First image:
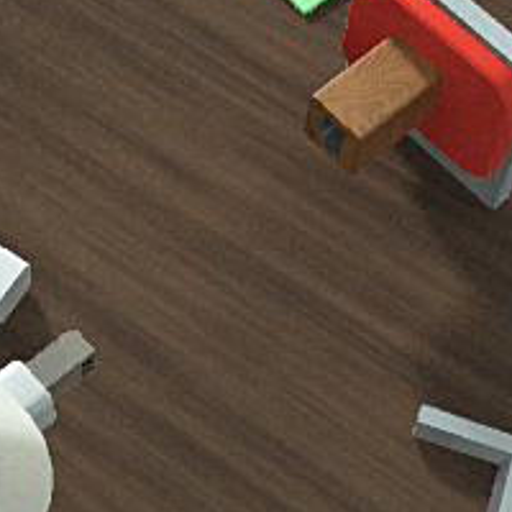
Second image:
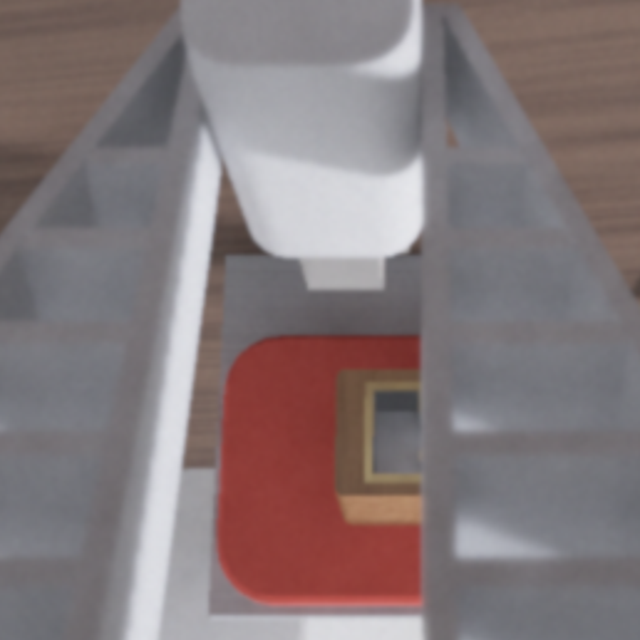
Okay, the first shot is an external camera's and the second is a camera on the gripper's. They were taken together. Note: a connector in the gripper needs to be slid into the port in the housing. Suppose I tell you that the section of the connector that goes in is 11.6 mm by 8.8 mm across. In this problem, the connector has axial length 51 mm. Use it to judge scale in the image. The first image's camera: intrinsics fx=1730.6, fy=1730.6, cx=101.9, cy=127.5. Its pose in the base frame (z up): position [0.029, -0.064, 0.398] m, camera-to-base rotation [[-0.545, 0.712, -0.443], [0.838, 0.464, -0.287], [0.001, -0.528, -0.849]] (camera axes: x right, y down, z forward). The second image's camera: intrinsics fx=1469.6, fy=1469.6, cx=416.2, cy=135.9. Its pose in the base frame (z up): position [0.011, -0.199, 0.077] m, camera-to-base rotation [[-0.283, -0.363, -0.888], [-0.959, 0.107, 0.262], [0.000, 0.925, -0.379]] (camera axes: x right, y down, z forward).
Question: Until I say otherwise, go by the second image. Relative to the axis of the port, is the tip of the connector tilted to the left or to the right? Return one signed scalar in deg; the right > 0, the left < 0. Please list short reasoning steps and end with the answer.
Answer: Tip at x=346, y=227
30 mm back along its center line: x=323, y=94
If it were straight, that would be at x=328, y=93
The difference has a component of 4.4 px to the left
At about 13.97 px/mm, that's 4.4 / 13.97 = 0.3 mm
Its rear end leans asin(0.3 / 30) = 1° that way, so its tip points to the right
So: 1

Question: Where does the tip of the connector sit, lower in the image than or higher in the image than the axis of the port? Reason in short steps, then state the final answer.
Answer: Tip at x=346, y=227, port at x=396, y=431
Gap along the axis ≈ 81.8 mm
Pushed straight in, it lands at x=372, y=413
Its miss has a component of 18.5 px toward the top of the picture
Scale that way ≈ 7.05 px/mm
Offset = 18.5 / 7.05 = 2.6 mm
So: higher
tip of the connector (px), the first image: x=86, y=349
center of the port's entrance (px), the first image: x=331, y=136
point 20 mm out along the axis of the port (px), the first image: x=272, y=182
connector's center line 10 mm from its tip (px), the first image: x=52, y=376
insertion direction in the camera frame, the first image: [0.76, -0.55, 0.34]
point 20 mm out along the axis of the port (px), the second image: x=394, y=401
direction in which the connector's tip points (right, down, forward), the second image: [0.01, 0.38, 0.93]
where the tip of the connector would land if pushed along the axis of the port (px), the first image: x=340, y=151
